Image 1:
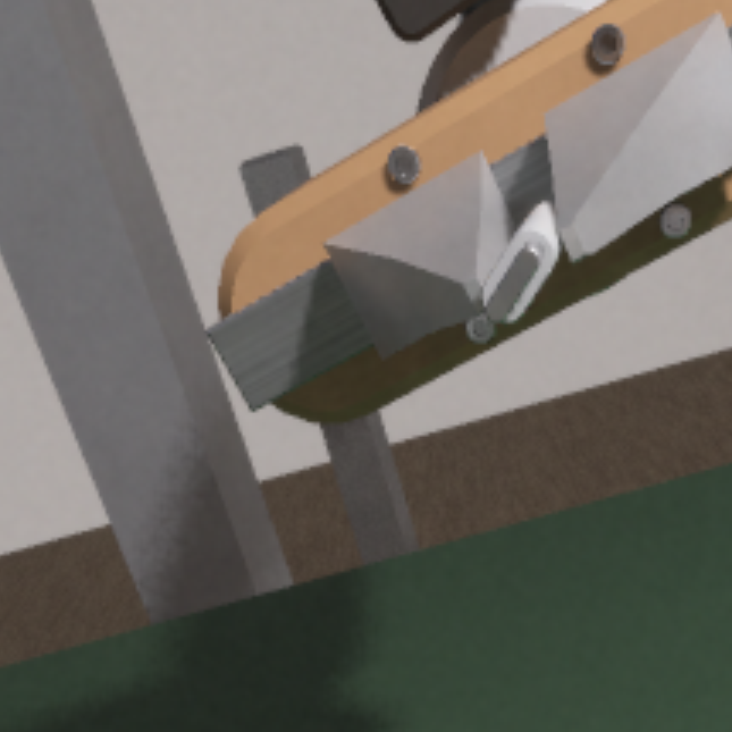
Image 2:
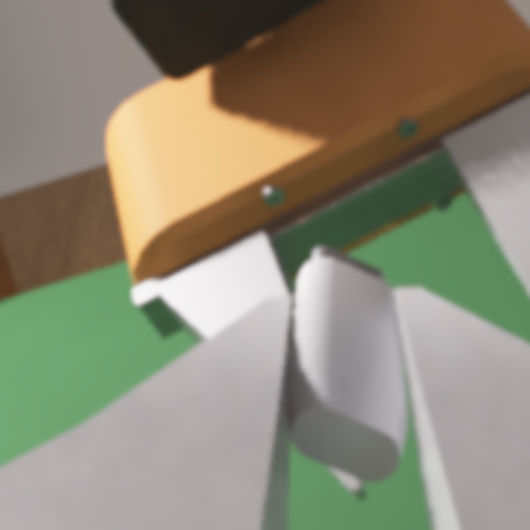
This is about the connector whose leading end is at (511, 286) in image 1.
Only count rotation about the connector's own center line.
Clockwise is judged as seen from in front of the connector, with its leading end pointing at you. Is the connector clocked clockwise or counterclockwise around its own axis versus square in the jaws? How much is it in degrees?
Counterclockwise, 28 degrees
